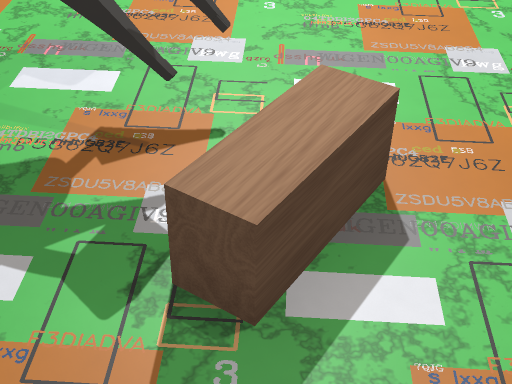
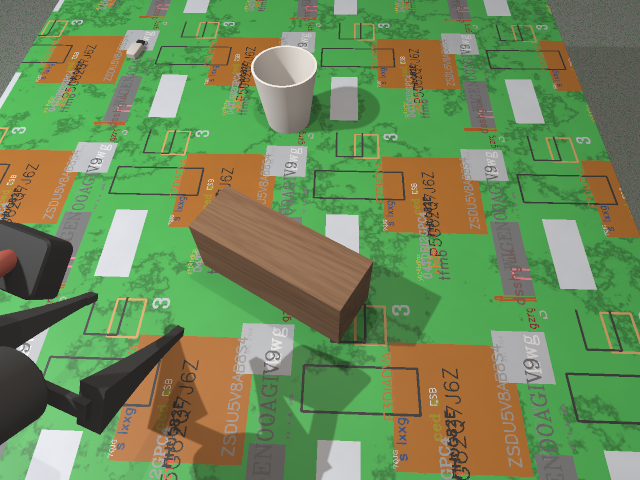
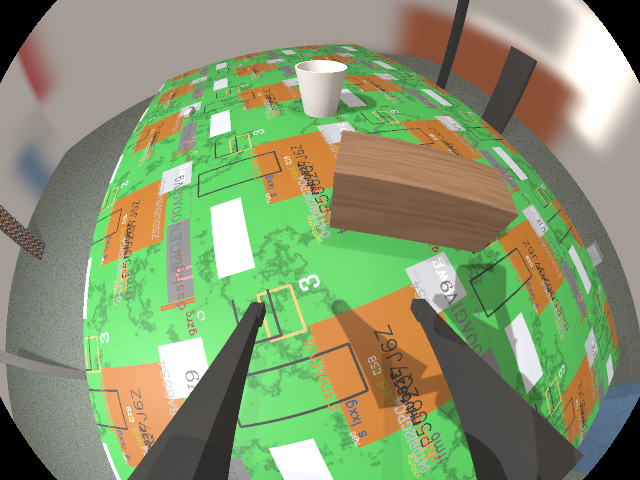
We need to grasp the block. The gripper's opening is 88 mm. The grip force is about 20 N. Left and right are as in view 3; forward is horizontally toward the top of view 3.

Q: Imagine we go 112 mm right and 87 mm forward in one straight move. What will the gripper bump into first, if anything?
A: The block
